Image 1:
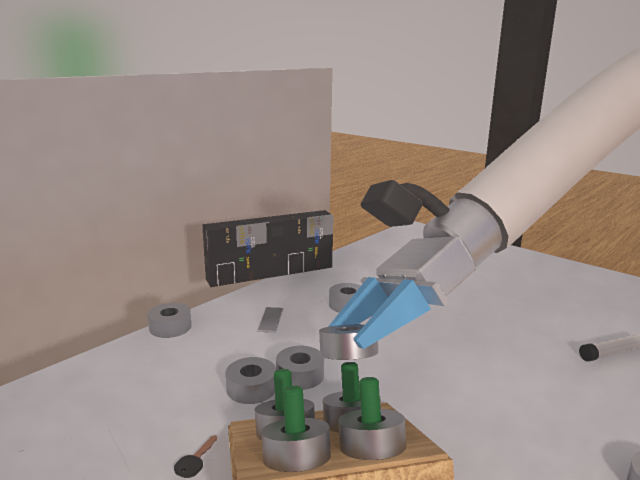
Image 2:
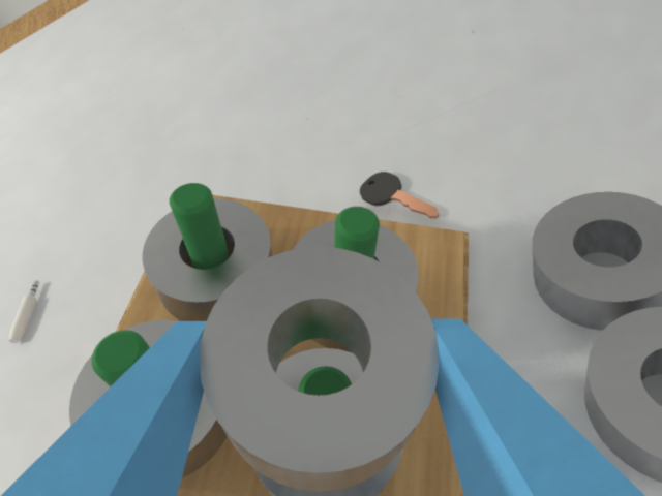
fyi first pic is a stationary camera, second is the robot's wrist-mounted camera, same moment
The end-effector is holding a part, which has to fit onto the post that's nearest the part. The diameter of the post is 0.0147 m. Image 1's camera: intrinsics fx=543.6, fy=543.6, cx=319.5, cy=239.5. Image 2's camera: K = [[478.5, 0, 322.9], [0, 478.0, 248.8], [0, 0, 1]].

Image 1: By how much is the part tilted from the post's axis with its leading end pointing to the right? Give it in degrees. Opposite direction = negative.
-0.2
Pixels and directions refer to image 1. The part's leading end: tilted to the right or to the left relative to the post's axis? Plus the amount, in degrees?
left, 0.2 deg
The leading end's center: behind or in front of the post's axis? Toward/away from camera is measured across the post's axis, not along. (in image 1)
in front
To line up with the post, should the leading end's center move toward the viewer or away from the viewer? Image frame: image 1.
away
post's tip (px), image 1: [349, 363]
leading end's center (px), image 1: [349, 353]
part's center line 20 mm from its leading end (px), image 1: [348, 330]
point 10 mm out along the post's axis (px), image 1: [348, 351]
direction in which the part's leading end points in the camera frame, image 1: [0.06, 1.00, -0.01]
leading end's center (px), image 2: [319, 379]
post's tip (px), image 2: [325, 390]
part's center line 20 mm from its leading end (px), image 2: [319, 346]
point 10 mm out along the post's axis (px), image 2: [326, 376]
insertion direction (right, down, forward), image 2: [0.00, 0.58, 0.82]
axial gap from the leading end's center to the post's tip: 8.5 mm
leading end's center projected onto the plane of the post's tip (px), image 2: [319, 390]
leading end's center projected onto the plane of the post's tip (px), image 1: [350, 363]
